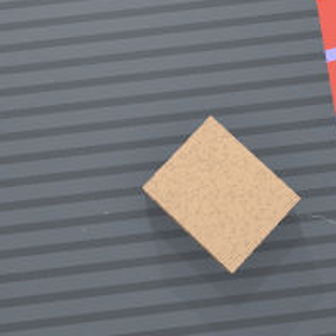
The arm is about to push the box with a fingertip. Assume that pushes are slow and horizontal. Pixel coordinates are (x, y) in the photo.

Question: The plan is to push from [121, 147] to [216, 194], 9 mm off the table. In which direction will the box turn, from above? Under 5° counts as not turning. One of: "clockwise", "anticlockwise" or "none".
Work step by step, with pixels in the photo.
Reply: In the photo, it goes mostly right.
The center of mass is at [219, 194].
The push's line passes through the center of mass.
Pushing right, through the center of mass, slides it with almost no turn.
Answer: none
